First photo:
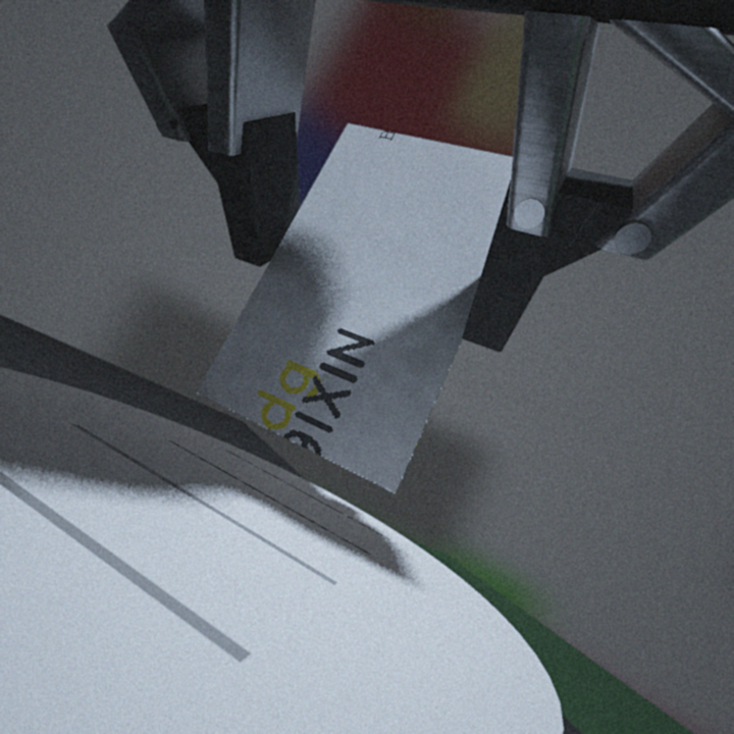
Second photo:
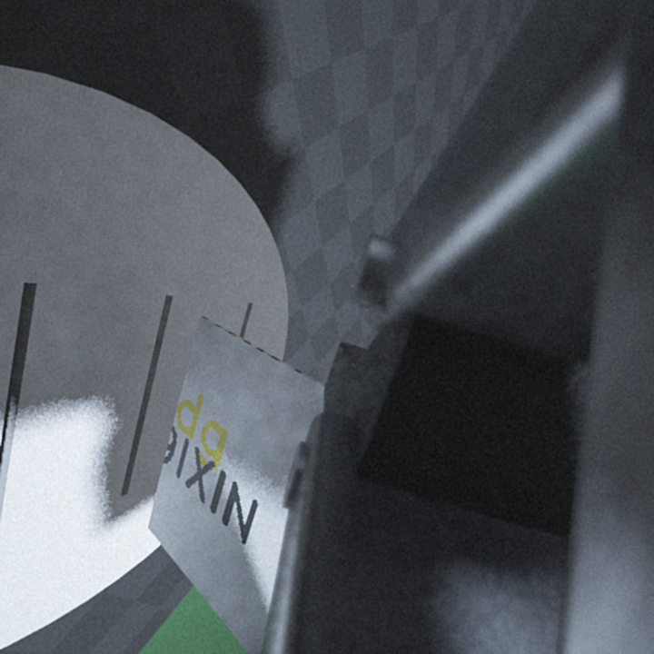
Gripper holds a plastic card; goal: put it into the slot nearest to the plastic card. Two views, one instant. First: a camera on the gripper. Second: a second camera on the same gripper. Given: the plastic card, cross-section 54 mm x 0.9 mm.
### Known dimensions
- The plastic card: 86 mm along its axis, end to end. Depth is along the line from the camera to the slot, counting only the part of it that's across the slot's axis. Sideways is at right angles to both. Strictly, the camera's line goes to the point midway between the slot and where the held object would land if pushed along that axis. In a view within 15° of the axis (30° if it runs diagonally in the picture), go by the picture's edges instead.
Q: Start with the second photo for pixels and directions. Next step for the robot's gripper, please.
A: It's lined up and straight, so push it straight in.
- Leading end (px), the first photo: [287, 439]
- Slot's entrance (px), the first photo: [260, 492]
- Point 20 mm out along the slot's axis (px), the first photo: [302, 410]
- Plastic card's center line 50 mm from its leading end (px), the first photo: [380, 254]
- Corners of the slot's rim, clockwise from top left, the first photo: [168, 441], [173, 441], [369, 552], [367, 554]
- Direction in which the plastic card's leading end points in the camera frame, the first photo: [-0.43, 0.89, -0.19]
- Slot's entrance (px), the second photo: [145, 401]
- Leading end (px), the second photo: [173, 427]
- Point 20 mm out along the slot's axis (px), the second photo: [192, 444]
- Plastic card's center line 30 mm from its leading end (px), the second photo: [264, 509]
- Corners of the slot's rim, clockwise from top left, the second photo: [165, 297], [172, 298], [127, 492], [120, 495]
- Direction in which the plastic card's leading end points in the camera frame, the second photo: [-0.78, -0.36, 0.51]
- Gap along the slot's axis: 12.8 mm
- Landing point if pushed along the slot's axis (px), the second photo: [144, 401]
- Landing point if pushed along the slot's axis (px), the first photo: [260, 492]
